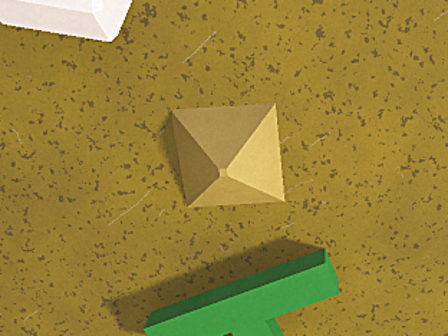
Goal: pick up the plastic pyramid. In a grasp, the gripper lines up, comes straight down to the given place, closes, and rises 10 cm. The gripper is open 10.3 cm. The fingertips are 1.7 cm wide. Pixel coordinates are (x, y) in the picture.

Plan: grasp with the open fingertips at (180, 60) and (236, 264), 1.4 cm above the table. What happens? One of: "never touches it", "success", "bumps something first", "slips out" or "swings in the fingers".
slips out
